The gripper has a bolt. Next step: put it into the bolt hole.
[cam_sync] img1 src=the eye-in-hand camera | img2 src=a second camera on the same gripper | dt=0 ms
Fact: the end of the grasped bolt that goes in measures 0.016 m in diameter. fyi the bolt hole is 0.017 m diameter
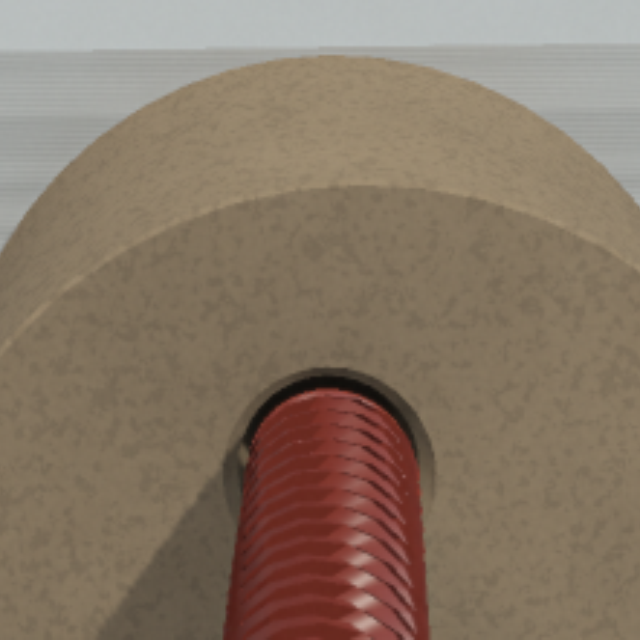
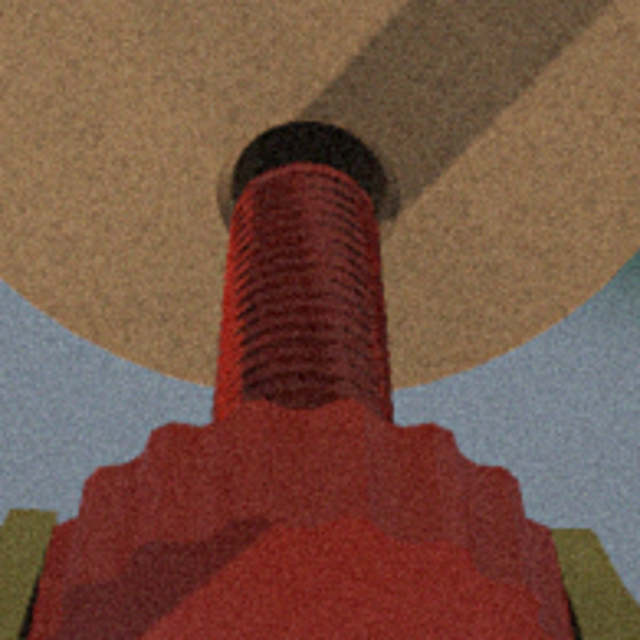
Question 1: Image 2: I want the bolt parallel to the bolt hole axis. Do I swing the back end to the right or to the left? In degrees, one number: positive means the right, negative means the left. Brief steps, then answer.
Leading end at (304, 225)
50 mm back along its center line: (302, 529)
If it were straight, that would be at (247, 528)
The difference has a component of 53.5 px to the right
At about 12.74 px/mm, that's 53.5 / 12.74 = 4.2 mm
Its back end leans asin(4.2 / 50) = 5° that way, so its leading end points to the left
So: -5
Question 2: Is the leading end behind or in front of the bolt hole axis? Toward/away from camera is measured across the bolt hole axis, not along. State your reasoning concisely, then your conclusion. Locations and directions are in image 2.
Image 2: leading end at (304, 225), bolt hole at (307, 197)
Image 1: leading end at (332, 473), bolt hole at (329, 475)
Let g be the gap along the axis, d the offset away from image 2's camera, and s the offset to the right in image 2
s ≈ 0.2 mm
In image 2 it looks 3.0 mm out along the axis: 0.47 g + 0.88 d = 3.0
In image 1 it looks -0.2 mm out along the axis: 0.46 g - 0.87 d - 0.2 s = -0.2
Solving: g = 3.0 mm, d = 1.8 mm
So: behind
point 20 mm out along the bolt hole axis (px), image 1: (346, 606)
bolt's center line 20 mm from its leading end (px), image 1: (327, 607)
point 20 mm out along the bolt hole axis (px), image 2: (289, 294)
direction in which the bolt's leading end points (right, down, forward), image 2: [0.00, -0.34, 0.94]
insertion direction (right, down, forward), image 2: [0.09, -0.34, 0.93]
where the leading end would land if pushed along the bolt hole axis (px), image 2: (306, 212)
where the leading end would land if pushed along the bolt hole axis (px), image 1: (329, 455)
